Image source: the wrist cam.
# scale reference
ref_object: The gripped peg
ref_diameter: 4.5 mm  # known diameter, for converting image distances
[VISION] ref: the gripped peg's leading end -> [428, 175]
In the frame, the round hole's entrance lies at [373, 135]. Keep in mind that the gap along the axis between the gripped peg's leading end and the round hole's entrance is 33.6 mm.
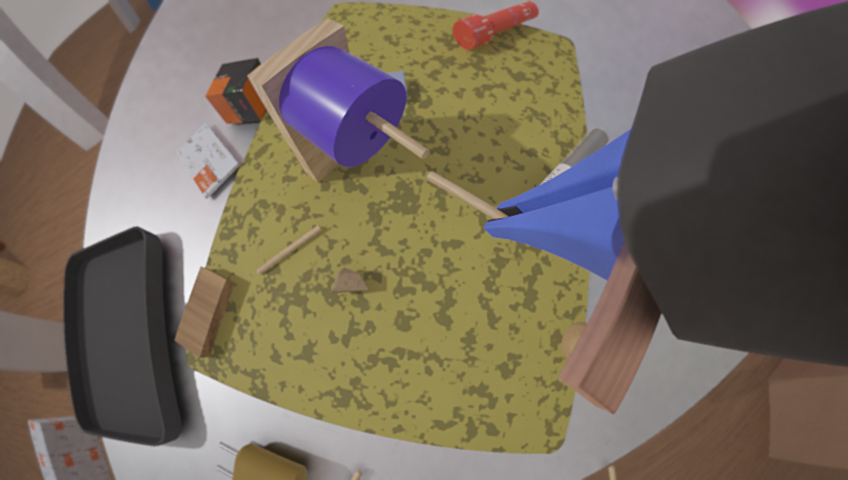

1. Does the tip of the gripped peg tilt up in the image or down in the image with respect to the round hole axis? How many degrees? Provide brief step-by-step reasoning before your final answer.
Tip at [428, 175]
30 mm back along its center line: [488, 210]
If it were straight, that would be at [484, 216]
The difference has a component of 8.0 px up in the image
At about 2.39 px/mm, that's 8.0 / 2.39 = 3.3 mm
Its rear end leans asin(3.3 / 30) = 6° that way, so its tip points down in the image
Answer: Down, 6°

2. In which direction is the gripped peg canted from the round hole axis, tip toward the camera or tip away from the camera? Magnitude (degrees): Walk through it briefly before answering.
If it were straight, the gripped peg would be seen about 74° from end-on
It's seen about 71° from end-on
Its rear end leans 74 - 71 = 3° toward the camera, so its tip points away from the camera
Answer: Away, 3°

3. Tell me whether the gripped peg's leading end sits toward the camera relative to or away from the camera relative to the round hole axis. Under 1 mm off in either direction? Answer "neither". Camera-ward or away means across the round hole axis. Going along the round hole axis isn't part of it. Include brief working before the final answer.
Tip at [428, 175], round hole at [373, 135]
Gap along the axis ≈ 33.6 mm
Pushed straight in, it lands at [373, 135]
Its miss has a component of 0.2 px toward the camera
Scale that way ≈ 0.99 px/mm
Offset = 0.2 / 0.99 = 0.2 mm
Answer: neither
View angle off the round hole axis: 62°
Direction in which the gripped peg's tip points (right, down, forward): [-0.81, -0.53, 0.24]
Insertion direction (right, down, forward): [-0.77, -0.62, 0.16]
